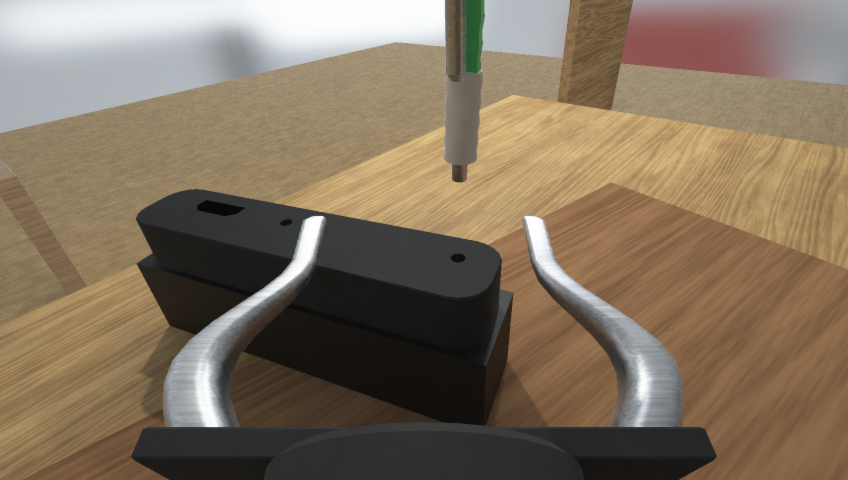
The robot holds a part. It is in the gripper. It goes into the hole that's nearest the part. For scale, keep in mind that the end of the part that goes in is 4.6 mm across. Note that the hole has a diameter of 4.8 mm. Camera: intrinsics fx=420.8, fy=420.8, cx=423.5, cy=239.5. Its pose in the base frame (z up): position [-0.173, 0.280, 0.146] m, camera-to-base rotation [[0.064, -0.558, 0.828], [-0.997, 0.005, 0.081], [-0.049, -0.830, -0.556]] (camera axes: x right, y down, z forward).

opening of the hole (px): (458, 257)
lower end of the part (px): (459, 178)
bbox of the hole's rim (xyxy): [451, 253, 465, 262]
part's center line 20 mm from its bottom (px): (462, 115)
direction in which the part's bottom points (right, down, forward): [0.01, 0.78, 0.62]
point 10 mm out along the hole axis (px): (458, 233)
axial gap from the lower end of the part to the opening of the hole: 28.3 mm
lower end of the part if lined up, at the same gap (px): (457, 182)
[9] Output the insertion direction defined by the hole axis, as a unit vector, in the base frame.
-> [0.00, 0.00, -1.00]
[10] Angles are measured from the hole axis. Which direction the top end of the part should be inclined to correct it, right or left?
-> It should be inclined to the left.
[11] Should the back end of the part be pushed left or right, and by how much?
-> Left, 3°
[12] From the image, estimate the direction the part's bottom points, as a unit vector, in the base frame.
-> [0.08, 0.04, -1.00]
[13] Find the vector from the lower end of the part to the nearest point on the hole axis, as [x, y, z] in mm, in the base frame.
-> [-2.2, 0.4, 0.0]
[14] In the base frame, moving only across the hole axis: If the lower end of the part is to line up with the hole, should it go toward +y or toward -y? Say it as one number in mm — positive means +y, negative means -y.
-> +0.4
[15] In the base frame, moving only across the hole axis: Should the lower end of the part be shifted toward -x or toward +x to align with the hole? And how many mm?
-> 2.2 mm -x
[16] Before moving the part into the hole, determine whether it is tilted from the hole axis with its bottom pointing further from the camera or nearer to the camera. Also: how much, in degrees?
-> 4 degrees further
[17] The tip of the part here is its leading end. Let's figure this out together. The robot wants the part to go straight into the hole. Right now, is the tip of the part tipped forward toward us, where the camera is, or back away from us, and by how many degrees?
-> Back away from us, 4 degrees.
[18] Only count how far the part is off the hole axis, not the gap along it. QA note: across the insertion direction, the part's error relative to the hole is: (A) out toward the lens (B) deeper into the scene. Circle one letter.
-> B
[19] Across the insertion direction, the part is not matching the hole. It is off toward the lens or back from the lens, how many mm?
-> Back from the lens, 2.2 mm.
